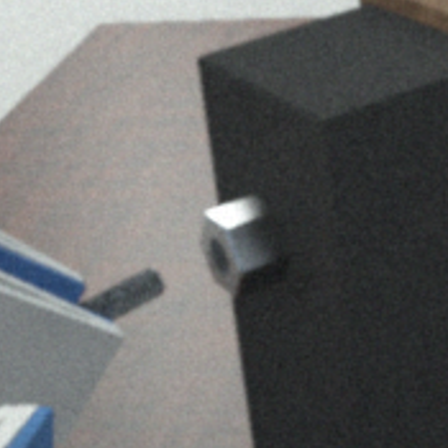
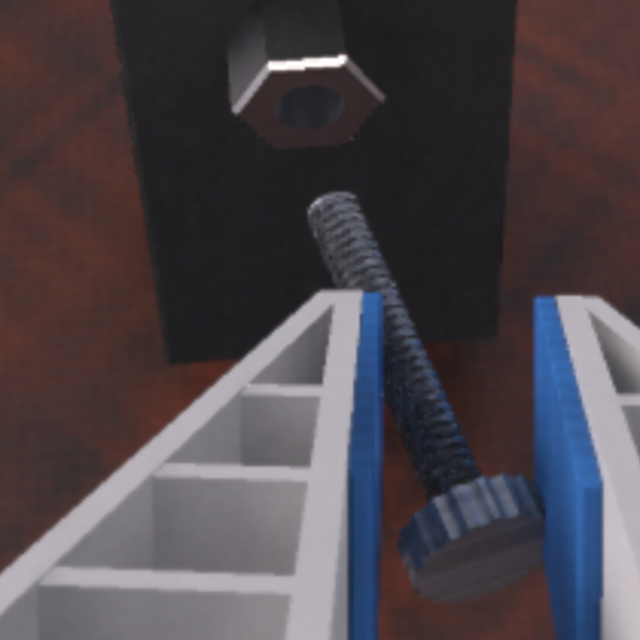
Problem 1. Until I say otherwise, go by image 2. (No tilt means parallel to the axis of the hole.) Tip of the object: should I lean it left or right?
Right.

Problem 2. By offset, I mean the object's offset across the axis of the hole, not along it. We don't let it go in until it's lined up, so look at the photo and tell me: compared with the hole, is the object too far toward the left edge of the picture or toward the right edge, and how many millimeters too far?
Toward the right edge, 0.8 mm
